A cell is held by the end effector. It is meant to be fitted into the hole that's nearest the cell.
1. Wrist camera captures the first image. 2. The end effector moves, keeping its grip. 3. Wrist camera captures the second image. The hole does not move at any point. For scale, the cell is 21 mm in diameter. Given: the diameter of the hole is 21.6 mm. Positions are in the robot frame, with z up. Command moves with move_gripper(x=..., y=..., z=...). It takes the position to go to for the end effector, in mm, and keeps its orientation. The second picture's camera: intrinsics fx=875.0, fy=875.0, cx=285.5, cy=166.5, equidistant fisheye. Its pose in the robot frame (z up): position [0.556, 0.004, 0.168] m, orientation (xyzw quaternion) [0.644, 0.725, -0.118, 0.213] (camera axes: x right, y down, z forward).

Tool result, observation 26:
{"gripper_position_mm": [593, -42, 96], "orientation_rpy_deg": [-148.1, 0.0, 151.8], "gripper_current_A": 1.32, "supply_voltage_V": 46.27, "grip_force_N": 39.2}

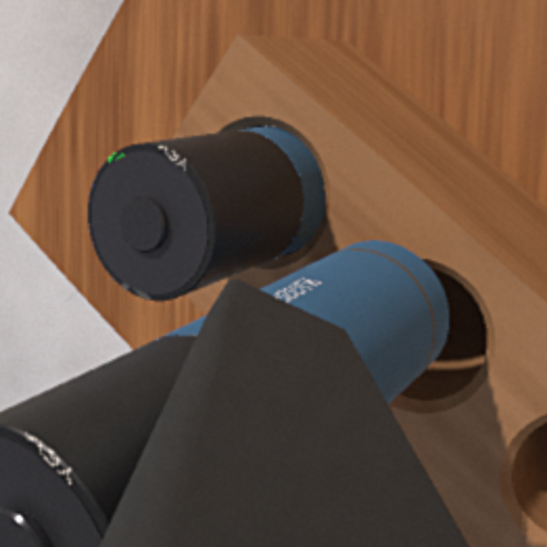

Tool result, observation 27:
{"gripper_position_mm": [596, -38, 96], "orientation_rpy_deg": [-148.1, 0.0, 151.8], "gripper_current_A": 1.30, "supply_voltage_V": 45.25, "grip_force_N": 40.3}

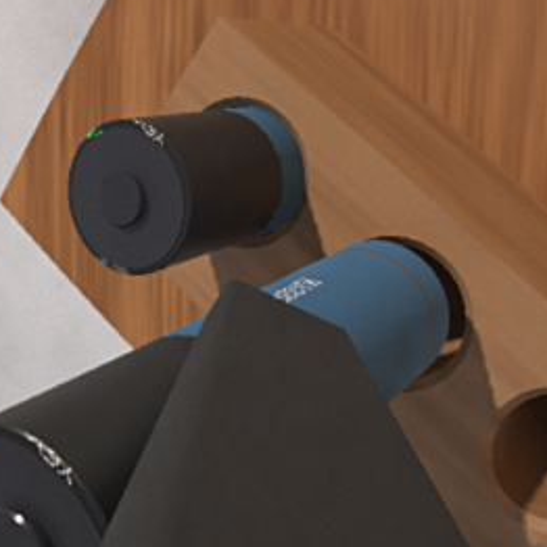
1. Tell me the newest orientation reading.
[-148.1, 0.0, 151.8]
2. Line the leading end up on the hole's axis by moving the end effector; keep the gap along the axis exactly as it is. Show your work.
Now at [596, -38, 96]
Move by [3, 0, 0]
x: 596 + 3 = 599
y: -38 + 0 = -38
z: 96 + 0 = 96
Answer: move_gripper(x=599, y=-38, z=96)
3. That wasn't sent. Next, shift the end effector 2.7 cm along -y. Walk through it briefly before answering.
Now at [596, -38, 96]
Move by [0, -27, 0]
x: 596 + 0 = 596
y: -38 - 27 = -65
z: 96 + 0 = 96
Answer: move_gripper(x=596, y=-65, z=96)
